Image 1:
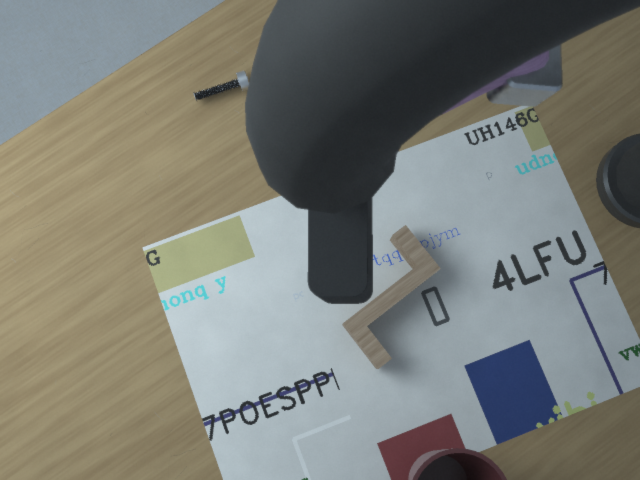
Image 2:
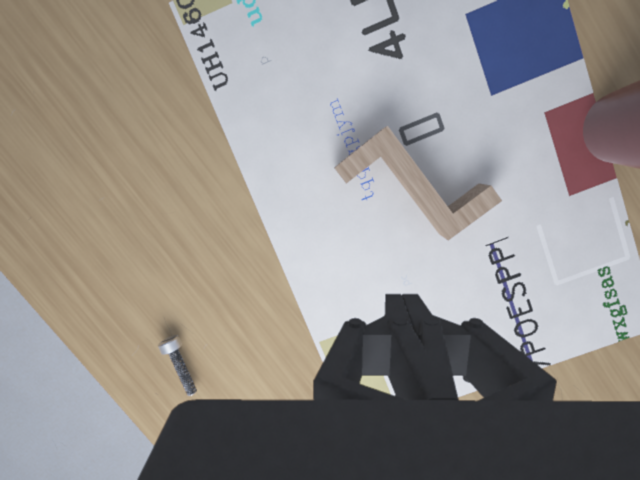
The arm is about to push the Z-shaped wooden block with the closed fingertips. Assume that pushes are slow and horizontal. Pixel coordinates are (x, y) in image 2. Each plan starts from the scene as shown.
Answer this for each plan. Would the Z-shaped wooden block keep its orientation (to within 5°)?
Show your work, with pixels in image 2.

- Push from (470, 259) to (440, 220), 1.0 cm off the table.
Center of mass: (414, 183)
The line of the push goes through the center of mass.
That leaves almost no lever to turn it.
Answer: Yes

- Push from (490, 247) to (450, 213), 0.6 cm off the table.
Center of mass: (414, 183)
The line of the push goes through the center of mass.
That leaves almost no lever to turn it.
Answer: Yes

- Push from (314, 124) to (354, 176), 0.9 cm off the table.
Center of mass: (414, 183)
Looking along the push, its line passes 3.5 cm right of the center of mass.
Pushing on the right turns it counterclockwise.
Answer: No
